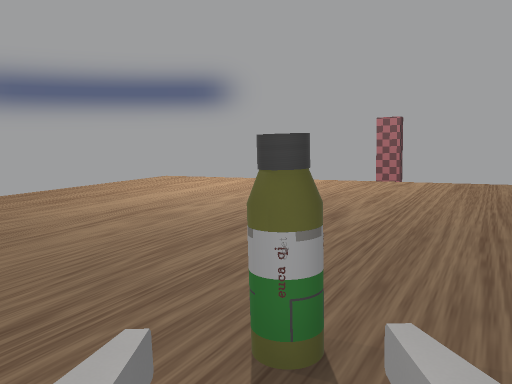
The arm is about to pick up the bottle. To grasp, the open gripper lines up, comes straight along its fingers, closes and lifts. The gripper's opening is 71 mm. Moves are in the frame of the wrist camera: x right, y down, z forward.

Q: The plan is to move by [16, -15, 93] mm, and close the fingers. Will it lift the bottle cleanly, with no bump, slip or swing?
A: Yes

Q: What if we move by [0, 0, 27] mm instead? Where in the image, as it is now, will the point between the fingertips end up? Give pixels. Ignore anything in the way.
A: [265, 320]

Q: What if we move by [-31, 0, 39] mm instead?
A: [188, 310]

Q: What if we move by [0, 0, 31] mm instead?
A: [265, 316]

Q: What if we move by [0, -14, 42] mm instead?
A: [264, 273]
